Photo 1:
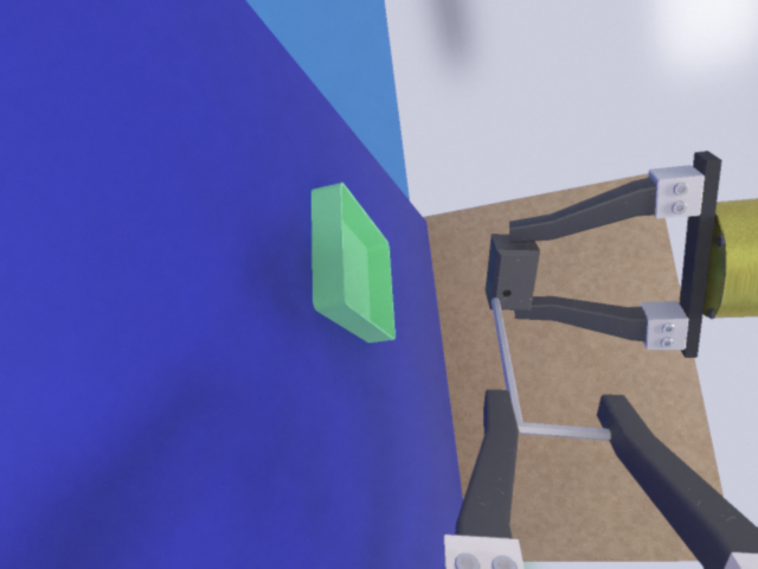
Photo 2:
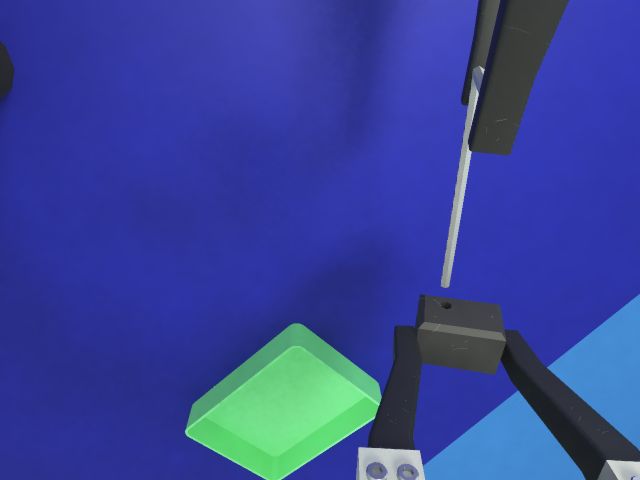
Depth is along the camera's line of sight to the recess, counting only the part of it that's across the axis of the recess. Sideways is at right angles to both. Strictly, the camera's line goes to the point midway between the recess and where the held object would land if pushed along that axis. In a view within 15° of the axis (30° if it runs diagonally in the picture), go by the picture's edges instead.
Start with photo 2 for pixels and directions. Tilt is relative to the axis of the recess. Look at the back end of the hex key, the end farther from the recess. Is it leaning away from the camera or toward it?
Away
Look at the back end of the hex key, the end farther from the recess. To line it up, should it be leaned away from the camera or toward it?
Toward it
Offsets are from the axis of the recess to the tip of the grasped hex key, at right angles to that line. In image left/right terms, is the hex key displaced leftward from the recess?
Yes
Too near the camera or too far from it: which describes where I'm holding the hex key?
Too far from it.
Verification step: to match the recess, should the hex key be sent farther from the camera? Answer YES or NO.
NO
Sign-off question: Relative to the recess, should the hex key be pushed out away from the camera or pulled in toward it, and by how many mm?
In toward the camera, 5.7 mm
